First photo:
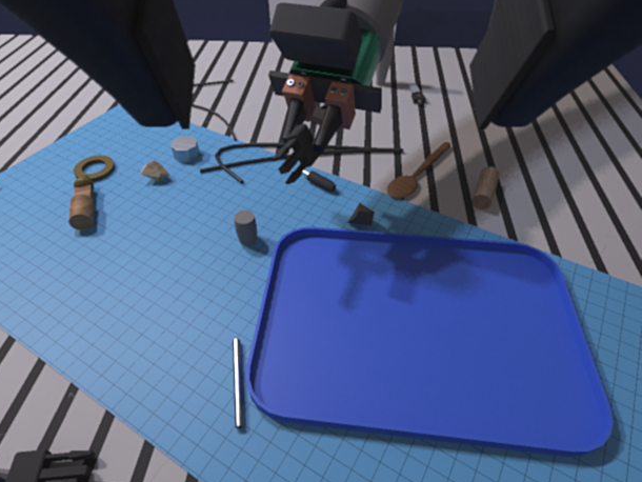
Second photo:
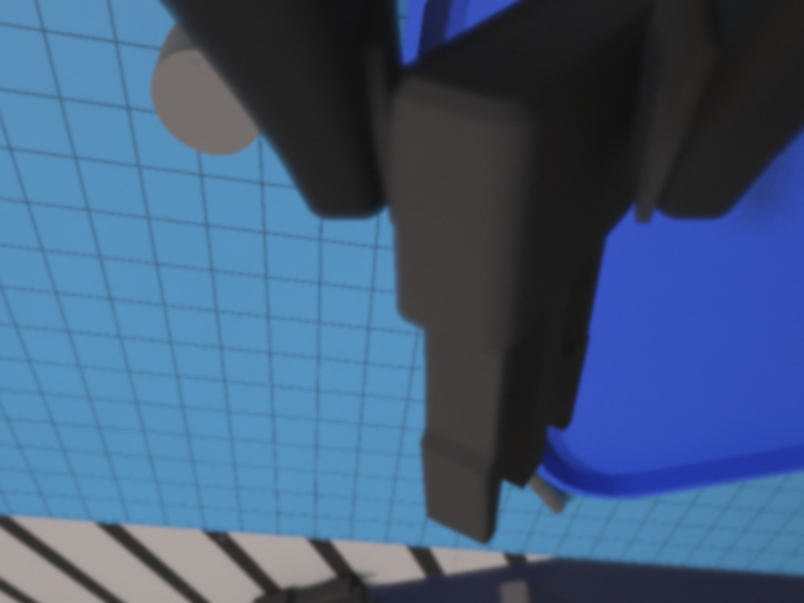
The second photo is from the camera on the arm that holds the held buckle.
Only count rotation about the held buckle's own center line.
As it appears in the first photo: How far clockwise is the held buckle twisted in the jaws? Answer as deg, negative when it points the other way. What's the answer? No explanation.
-30

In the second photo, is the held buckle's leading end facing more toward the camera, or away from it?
Away

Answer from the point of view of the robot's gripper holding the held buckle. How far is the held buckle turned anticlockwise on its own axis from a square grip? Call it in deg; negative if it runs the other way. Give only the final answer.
-30
